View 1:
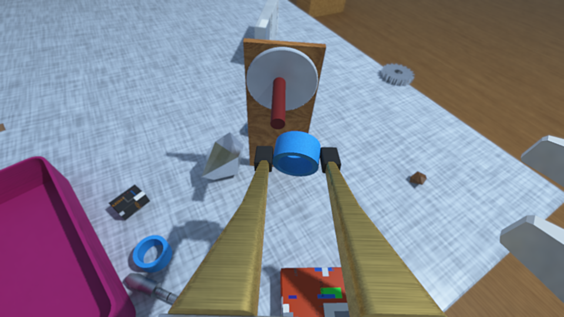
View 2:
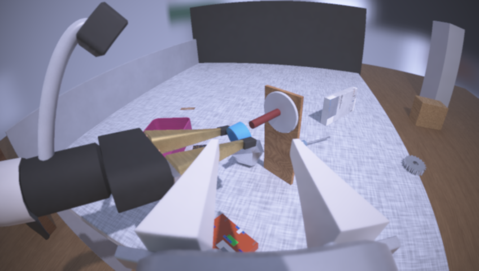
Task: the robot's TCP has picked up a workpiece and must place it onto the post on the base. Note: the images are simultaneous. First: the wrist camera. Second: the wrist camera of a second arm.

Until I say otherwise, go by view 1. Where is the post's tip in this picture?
x=277, y=124
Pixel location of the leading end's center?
x=298, y=144
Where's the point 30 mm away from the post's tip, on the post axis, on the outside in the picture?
x=276, y=156
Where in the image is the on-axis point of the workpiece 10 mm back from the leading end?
x=296, y=158
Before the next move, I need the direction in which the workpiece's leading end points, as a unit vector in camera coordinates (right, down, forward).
[0.16, -0.84, 0.52]
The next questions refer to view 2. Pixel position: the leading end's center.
x=244, y=133
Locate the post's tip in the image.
x=251, y=125
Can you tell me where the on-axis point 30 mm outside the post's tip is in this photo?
x=232, y=134
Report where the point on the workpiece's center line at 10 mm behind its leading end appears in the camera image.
x=237, y=137
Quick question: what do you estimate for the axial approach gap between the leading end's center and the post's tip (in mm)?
22.8
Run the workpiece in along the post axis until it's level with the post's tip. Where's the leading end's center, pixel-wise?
x=259, y=125
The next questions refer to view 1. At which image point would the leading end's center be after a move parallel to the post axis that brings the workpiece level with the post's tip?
x=297, y=120
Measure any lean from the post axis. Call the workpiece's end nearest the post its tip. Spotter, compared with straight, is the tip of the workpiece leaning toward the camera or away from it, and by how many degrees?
Toward the camera, 8°
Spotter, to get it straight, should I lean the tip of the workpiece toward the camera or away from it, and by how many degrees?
Away from the camera, 8°
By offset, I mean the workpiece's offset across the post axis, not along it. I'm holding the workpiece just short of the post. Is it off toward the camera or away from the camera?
It's off toward the camera.
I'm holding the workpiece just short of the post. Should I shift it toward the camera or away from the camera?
I should shift it away from the camera.
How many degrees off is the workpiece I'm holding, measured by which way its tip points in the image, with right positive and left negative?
8°
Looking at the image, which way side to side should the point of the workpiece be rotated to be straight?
Left
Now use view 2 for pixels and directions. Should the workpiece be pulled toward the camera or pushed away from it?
pushed
